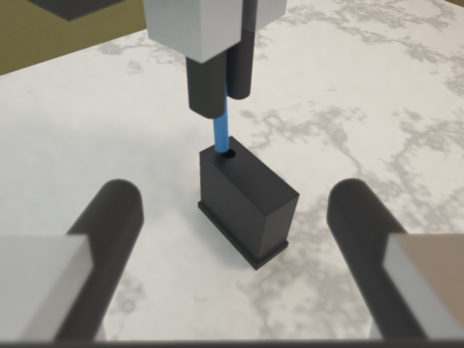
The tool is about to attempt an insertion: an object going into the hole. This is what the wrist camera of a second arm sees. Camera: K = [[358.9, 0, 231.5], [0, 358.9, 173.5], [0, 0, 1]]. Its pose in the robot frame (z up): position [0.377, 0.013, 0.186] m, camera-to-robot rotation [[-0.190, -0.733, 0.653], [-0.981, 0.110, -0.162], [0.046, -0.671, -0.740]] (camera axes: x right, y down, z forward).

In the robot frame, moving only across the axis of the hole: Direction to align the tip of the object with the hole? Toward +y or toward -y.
-y

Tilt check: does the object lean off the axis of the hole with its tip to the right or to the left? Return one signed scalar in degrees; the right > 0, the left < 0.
+4

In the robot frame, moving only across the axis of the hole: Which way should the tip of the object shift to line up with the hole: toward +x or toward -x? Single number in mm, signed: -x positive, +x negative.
+0.7

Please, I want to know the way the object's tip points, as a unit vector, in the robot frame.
[-0.08, -0.05, -0.99]

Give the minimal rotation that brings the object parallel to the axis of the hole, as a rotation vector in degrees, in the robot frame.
[3, -5, 0]

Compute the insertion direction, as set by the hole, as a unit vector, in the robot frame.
[0.00, 0.00, -1.00]
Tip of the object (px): (221, 148)
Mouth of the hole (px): (228, 153)
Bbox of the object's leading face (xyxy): [216, 145, 227, 152]
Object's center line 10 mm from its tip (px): (221, 133)
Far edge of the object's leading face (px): (222, 145)
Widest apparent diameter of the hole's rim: 15 px
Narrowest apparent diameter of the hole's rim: 10 px
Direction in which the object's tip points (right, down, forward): [0.02, 0.72, 0.69]
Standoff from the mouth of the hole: 3.3 mm
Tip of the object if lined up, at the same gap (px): (228, 149)
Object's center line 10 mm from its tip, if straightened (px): (222, 134)
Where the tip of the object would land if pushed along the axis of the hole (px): (221, 153)
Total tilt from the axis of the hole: 6°
